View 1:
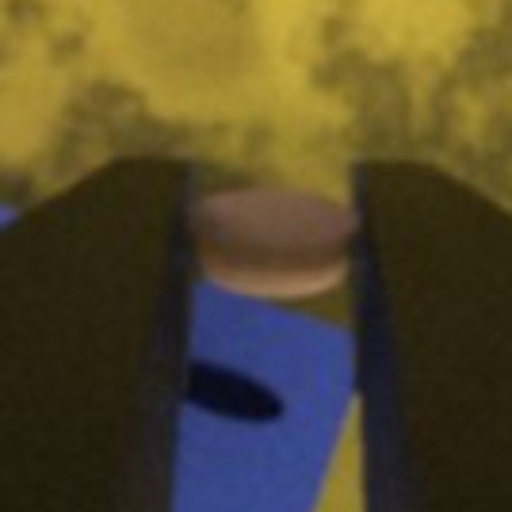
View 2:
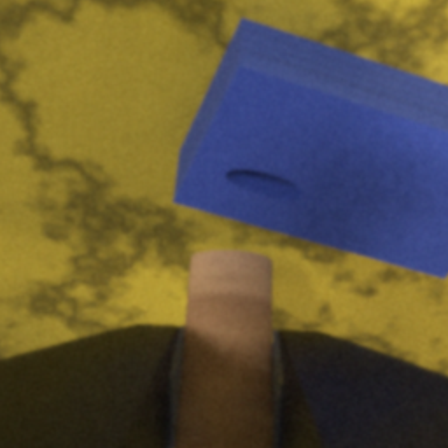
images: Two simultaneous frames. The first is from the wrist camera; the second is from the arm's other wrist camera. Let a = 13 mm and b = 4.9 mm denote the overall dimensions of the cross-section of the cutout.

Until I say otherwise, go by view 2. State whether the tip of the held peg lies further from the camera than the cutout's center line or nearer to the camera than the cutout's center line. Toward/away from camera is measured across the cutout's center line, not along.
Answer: further

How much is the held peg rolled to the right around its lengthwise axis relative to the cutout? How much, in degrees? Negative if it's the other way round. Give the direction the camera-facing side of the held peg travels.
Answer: -19

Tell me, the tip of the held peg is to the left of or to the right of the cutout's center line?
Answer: left

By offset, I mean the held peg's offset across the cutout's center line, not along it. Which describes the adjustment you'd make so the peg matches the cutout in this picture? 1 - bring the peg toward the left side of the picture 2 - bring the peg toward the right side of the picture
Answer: 2
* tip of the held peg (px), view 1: [272, 271]
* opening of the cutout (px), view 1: [219, 389]
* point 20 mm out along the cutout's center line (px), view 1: [213, 375]
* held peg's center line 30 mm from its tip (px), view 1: [272, 226]
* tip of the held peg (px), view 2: [231, 259]
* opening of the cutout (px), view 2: [265, 185]
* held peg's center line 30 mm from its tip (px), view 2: [224, 443]
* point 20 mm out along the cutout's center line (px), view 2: [265, 289]
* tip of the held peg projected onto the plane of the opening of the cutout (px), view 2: [232, 229]
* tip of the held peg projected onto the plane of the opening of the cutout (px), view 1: [272, 279]
